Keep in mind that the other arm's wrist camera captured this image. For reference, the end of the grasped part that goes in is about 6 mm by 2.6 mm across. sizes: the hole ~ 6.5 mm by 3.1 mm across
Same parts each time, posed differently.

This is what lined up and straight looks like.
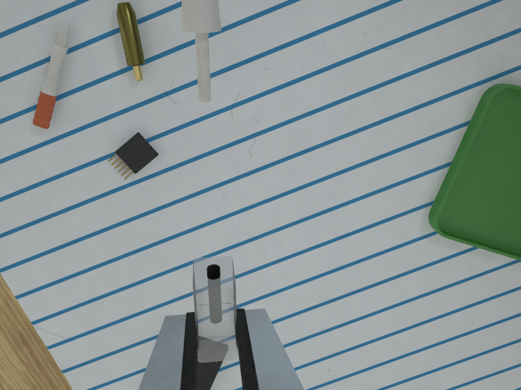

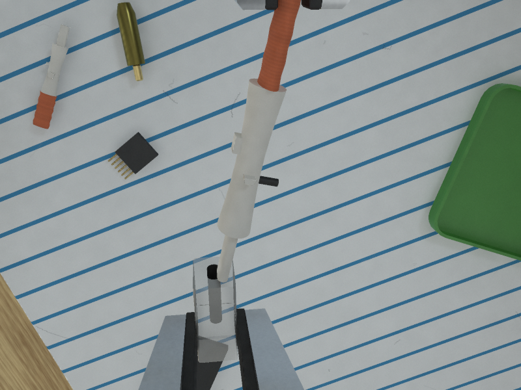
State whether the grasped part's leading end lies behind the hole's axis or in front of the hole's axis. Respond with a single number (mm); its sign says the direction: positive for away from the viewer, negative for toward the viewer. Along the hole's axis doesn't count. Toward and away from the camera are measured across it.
-2.5

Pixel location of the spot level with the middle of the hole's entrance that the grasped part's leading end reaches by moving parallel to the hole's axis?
(222, 277)

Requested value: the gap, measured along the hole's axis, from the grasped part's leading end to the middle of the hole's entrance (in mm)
0.4 mm

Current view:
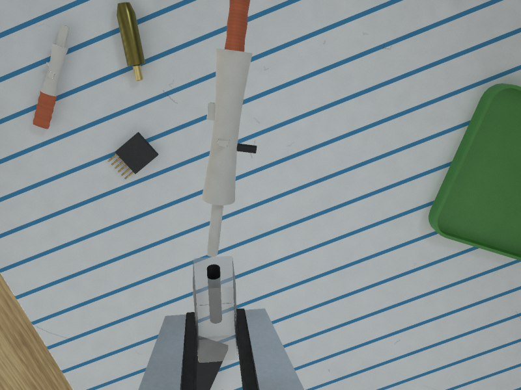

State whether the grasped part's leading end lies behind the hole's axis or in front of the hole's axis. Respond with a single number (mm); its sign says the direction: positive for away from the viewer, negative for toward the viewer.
0.1

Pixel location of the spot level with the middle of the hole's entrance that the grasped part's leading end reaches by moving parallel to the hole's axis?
(213, 271)

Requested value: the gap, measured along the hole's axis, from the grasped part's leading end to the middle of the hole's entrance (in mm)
5.7 mm

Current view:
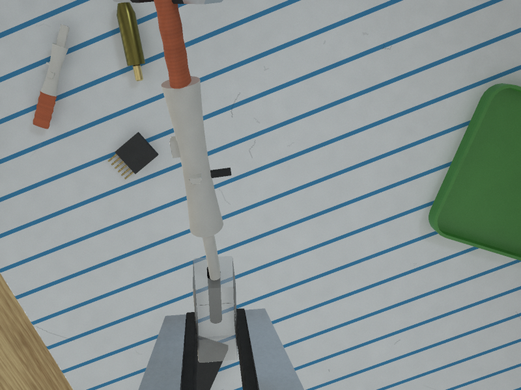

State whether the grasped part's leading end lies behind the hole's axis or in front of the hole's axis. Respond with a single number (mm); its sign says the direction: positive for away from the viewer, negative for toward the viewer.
-1.2

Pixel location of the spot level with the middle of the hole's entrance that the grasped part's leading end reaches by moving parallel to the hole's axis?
(215, 274)

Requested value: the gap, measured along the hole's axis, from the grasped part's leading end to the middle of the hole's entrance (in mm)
0.3 mm

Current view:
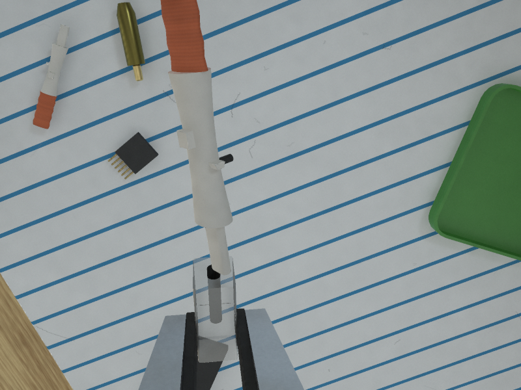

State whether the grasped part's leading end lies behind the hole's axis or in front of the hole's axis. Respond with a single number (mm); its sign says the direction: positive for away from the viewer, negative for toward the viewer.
-3.1

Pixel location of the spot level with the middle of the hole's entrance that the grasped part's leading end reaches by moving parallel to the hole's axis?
(222, 278)

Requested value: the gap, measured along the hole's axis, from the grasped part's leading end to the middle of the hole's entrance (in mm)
2.4 mm
